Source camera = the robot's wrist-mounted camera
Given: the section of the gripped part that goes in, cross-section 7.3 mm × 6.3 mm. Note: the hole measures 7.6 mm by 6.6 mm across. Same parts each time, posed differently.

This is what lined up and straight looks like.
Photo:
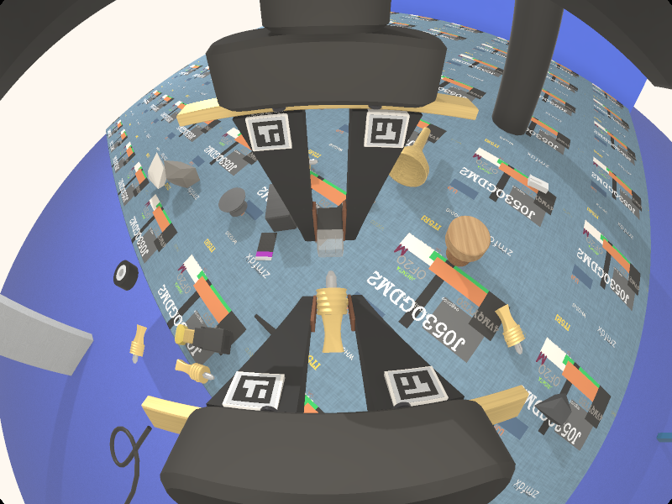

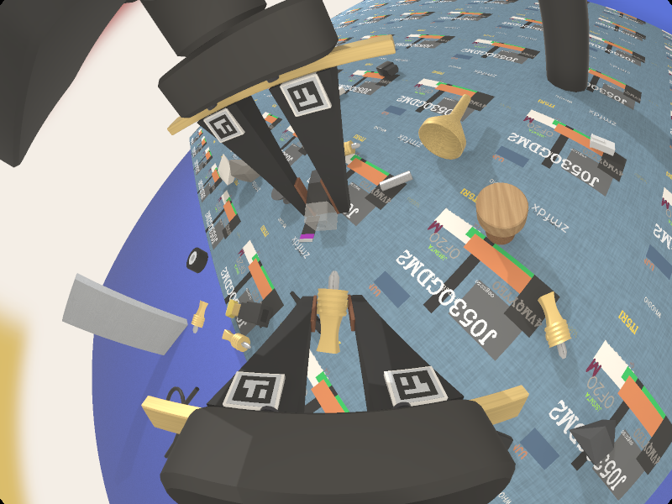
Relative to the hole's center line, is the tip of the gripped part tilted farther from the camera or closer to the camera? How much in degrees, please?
2 deg closer
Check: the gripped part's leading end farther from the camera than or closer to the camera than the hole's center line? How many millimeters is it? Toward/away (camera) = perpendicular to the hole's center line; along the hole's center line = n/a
1.2 mm closer
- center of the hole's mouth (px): [320, 226]
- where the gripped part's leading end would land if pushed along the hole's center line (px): [337, 226]
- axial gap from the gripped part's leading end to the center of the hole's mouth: 27.8 mm

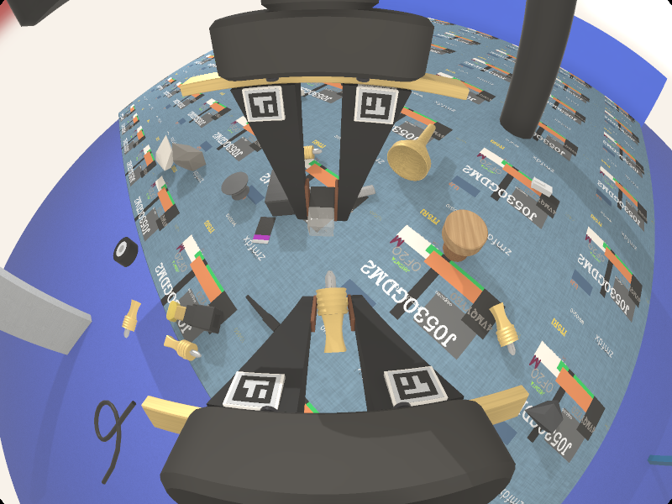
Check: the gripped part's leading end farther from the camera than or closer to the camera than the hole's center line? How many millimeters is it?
3.4 mm farther
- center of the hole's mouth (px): [320, 231]
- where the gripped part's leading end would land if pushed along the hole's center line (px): [331, 234]
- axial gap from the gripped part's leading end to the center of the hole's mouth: 23.4 mm

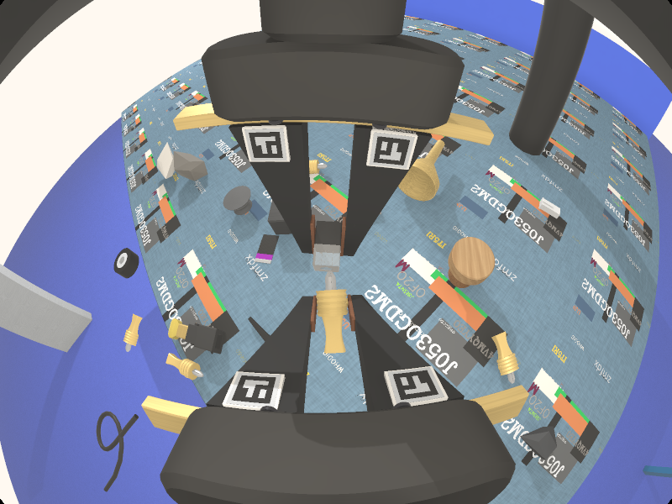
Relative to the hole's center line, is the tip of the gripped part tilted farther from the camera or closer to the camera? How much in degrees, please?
6 deg closer
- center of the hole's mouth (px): [326, 268]
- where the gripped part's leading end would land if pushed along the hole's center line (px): [330, 269]
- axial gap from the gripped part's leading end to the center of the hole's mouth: 1.4 mm

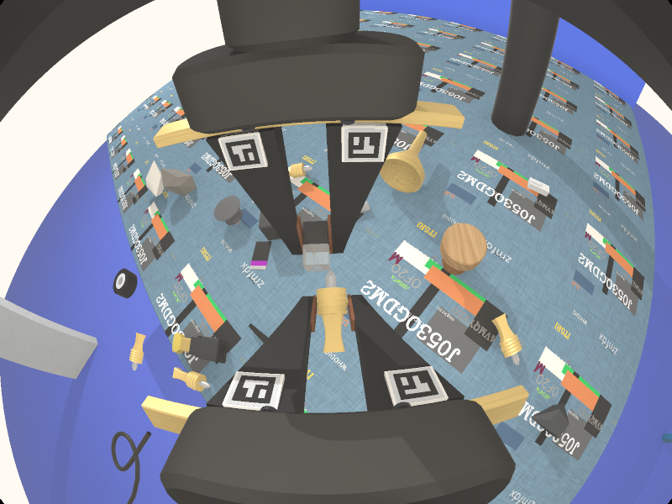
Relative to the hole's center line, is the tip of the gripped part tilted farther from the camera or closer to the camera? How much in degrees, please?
1 deg farther
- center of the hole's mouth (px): [317, 267]
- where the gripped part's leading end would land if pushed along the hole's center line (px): [330, 267]
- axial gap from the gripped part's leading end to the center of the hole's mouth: 2.2 mm

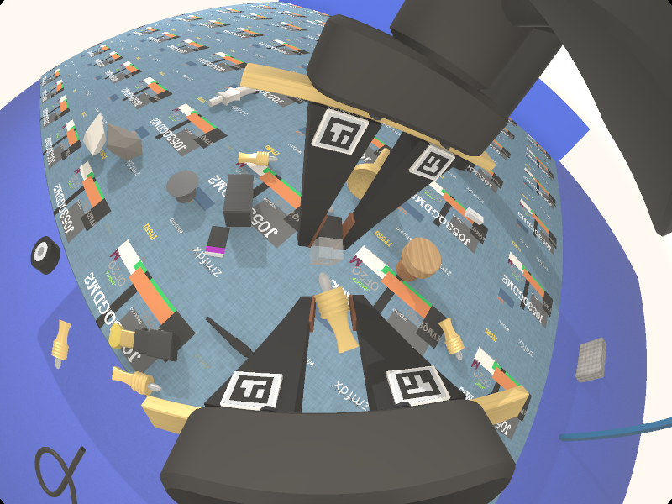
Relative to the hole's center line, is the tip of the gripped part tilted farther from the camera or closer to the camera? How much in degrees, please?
6 deg closer
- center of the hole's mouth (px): [326, 261]
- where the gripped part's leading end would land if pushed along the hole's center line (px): [321, 261]
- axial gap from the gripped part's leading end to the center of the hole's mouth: 7.0 mm

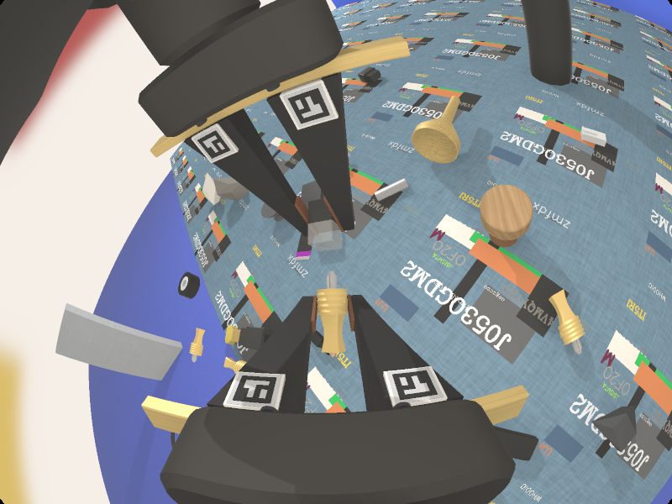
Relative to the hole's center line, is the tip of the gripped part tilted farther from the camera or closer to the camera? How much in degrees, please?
2 deg closer
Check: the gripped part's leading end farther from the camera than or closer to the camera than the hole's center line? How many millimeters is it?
7.4 mm farther
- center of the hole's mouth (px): [325, 246]
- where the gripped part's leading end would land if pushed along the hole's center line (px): [330, 249]
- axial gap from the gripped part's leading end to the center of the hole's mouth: 13.1 mm

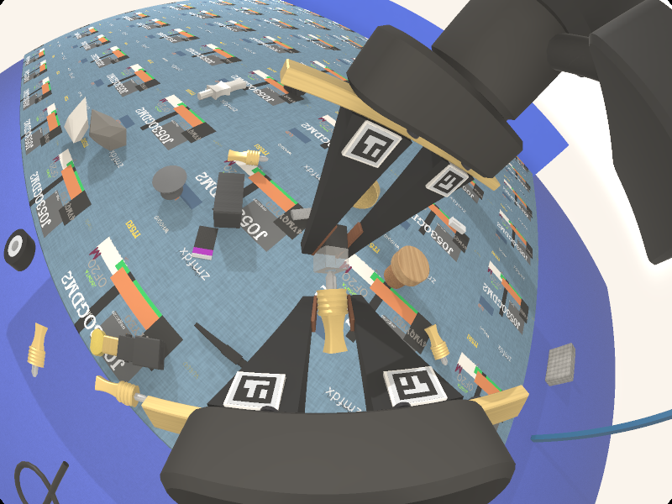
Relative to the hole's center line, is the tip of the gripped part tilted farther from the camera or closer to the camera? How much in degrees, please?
3 deg closer
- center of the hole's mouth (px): [330, 270]
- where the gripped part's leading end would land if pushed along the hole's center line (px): [330, 270]
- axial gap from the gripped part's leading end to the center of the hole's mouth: 0.2 mm
